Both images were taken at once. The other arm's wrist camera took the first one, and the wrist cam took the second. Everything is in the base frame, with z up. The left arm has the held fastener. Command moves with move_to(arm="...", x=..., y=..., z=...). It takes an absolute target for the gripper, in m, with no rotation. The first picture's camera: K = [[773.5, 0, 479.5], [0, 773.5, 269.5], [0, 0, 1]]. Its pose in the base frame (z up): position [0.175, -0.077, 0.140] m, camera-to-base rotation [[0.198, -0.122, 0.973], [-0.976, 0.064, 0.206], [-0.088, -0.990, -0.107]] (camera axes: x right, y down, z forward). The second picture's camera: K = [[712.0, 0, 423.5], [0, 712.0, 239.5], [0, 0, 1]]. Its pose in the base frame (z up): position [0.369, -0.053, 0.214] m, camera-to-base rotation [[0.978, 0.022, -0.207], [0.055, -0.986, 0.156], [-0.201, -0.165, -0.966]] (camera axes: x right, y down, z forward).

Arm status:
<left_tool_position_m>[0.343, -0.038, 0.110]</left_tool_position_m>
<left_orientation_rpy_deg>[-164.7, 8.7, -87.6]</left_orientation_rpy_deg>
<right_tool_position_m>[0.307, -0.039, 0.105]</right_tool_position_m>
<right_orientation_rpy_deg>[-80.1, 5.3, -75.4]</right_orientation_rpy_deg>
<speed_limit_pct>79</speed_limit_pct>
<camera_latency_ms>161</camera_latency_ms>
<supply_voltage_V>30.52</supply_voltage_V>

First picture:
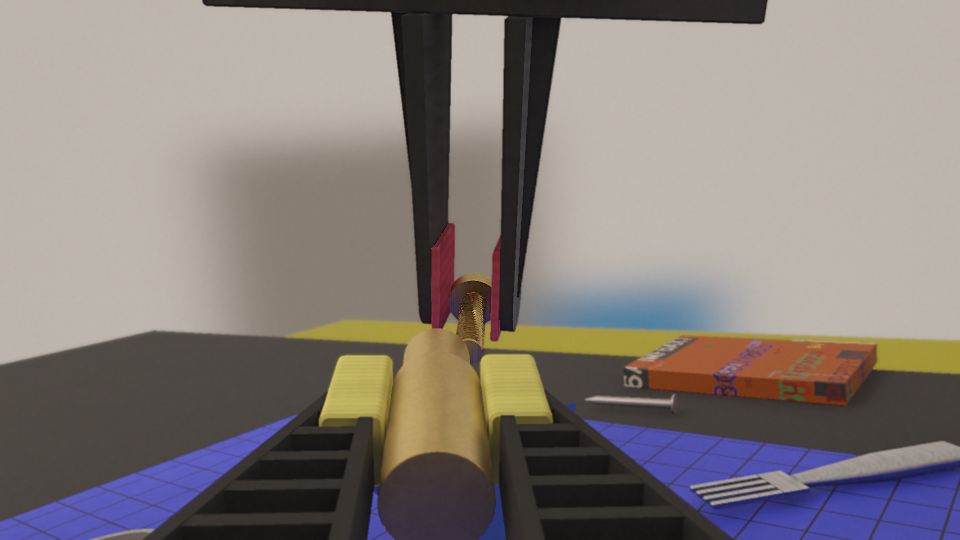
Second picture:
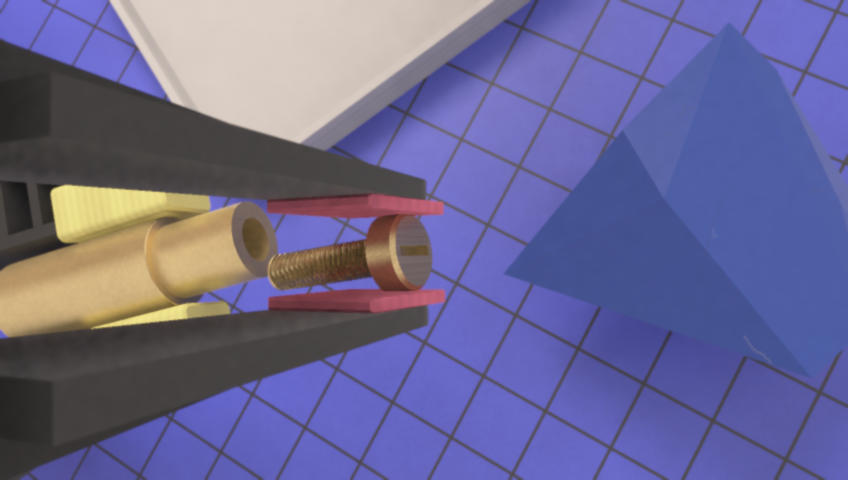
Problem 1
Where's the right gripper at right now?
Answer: [0.307, -0.039, 0.105]
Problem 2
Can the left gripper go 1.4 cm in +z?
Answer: move_to(arm="left", x=0.343, y=-0.038, z=0.124)
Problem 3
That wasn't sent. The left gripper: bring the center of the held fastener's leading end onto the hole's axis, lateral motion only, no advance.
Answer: move_to(arm="left", x=0.341, y=-0.032, z=0.110)
